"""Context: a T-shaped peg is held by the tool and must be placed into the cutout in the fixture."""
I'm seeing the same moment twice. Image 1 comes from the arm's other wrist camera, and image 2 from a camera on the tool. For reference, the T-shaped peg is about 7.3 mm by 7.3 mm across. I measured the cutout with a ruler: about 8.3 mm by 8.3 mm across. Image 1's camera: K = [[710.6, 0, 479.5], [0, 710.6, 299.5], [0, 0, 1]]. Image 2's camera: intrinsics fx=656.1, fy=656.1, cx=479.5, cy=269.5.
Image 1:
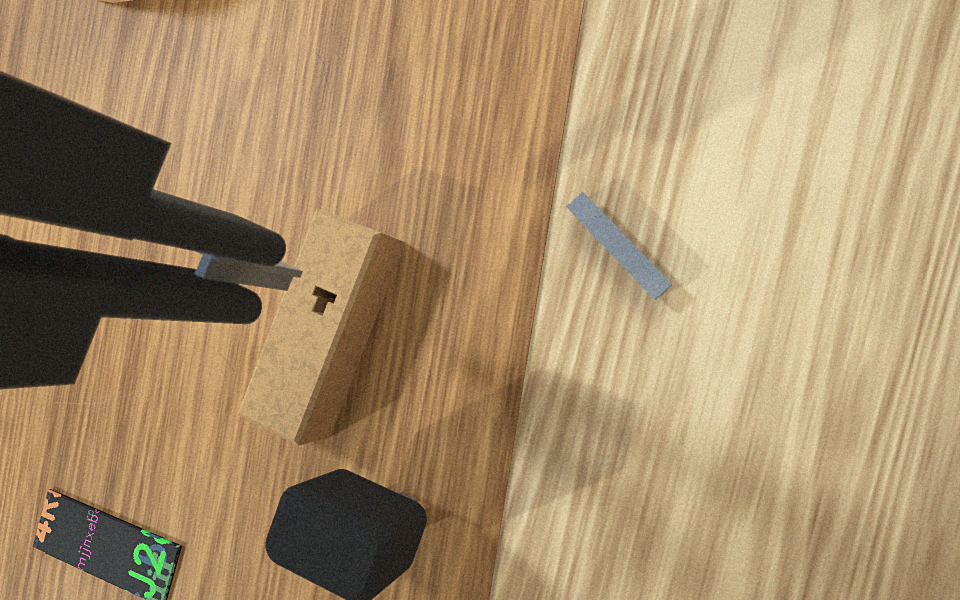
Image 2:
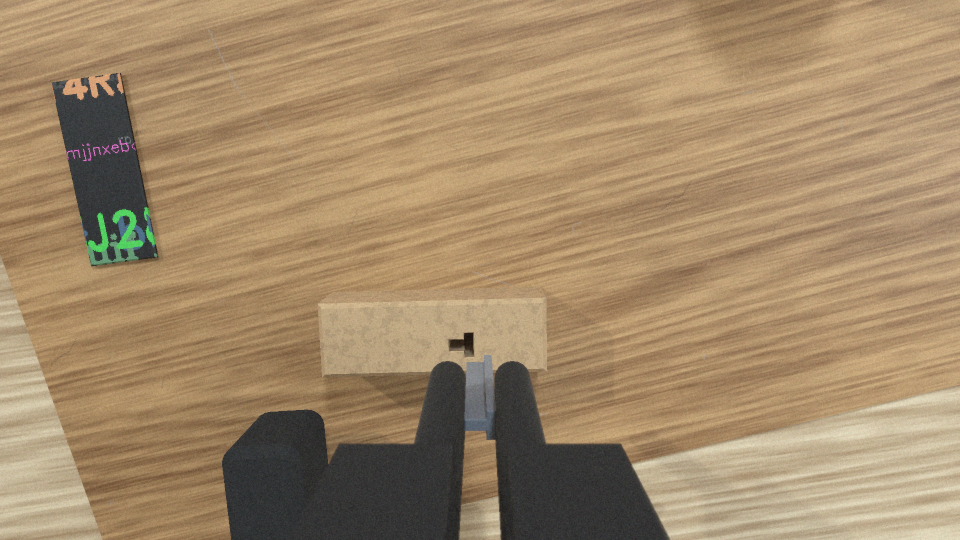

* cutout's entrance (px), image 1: (321, 302)
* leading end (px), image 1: (288, 277)
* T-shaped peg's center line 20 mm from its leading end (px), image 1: (253, 271)
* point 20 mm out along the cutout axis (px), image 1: (290, 298)
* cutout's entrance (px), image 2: (461, 345)
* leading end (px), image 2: (479, 366)
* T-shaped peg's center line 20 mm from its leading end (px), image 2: (479, 391)
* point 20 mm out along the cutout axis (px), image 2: (459, 362)
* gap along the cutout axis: 25.6 mm
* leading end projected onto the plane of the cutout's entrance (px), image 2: (479, 344)
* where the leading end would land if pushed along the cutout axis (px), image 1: (328, 285)
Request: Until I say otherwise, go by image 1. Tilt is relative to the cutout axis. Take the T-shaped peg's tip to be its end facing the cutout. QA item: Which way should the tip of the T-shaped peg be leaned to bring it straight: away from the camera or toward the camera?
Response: The tip should be leaned 2° toward the camera.
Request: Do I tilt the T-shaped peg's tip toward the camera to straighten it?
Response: Yes.
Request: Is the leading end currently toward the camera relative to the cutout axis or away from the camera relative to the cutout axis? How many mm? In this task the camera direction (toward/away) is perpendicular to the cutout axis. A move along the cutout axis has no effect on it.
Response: toward, 1.3 mm
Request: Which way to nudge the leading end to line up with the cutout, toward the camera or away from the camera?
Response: away
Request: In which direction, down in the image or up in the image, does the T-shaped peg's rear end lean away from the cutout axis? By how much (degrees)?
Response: 0°
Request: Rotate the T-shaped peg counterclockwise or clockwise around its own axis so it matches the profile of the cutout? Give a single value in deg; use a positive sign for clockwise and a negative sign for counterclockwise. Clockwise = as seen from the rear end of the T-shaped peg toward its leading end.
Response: -2
